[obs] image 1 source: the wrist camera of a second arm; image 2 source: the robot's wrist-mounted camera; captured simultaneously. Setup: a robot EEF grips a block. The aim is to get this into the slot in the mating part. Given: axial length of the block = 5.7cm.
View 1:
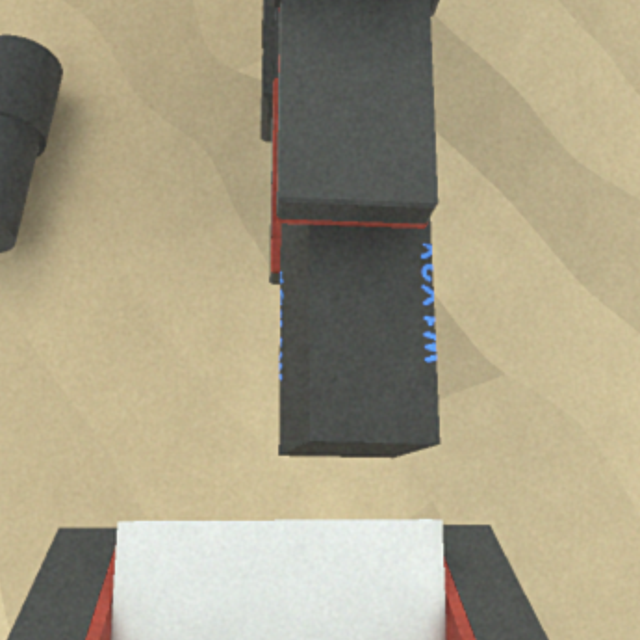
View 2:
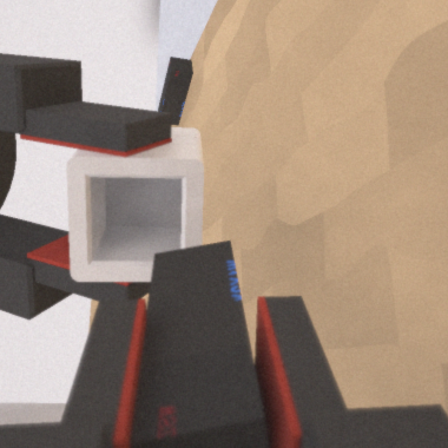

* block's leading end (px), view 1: [355, 450]
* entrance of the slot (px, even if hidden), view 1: [279, 524]
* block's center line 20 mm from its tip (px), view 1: [353, 306]
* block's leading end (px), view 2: [199, 280]
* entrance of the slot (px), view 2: [136, 221]
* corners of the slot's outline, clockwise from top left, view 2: [89, 178], [182, 179], [180, 262], [91, 262]
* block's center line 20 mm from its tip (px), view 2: [201, 328]
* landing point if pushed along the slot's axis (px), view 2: [198, 262]
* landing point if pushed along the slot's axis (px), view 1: [356, 527]

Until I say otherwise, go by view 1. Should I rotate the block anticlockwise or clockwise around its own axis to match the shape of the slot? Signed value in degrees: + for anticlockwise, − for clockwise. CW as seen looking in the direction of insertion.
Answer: -11

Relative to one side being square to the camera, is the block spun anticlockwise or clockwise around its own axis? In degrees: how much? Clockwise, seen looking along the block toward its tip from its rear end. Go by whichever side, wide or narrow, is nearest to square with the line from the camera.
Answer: 18 deg anticlockwise

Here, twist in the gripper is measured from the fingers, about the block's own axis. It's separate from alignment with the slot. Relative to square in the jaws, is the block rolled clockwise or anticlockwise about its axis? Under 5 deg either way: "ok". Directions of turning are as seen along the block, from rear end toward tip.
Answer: anticlockwise

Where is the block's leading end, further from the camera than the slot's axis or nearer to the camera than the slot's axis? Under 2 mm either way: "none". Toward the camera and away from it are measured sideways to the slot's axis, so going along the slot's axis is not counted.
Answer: further

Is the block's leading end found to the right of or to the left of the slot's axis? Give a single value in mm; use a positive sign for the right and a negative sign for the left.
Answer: 9.3
